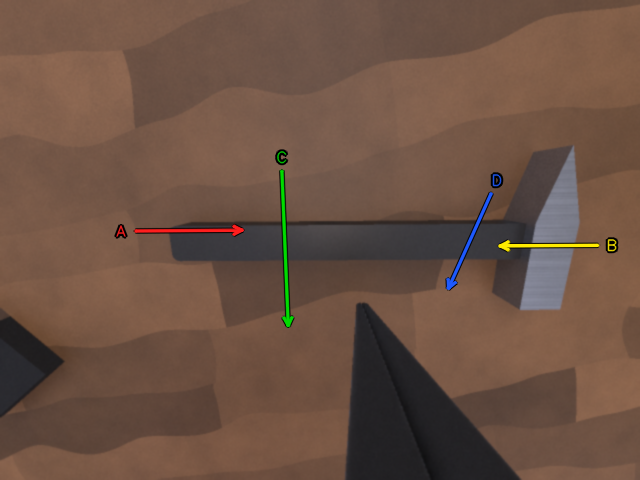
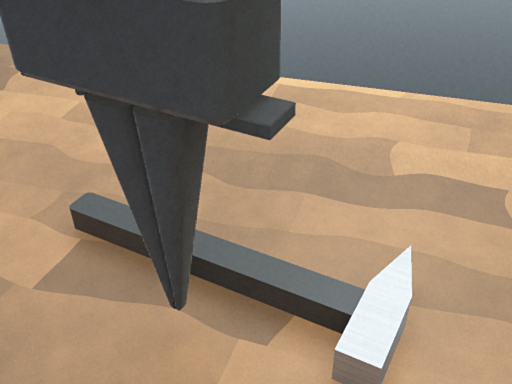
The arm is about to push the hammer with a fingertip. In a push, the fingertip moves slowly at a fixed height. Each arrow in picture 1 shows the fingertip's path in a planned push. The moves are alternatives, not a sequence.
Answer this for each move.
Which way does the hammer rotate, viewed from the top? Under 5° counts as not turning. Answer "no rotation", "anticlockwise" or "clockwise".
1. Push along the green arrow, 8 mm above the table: anticlockwise
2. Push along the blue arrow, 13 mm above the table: anticlockwise
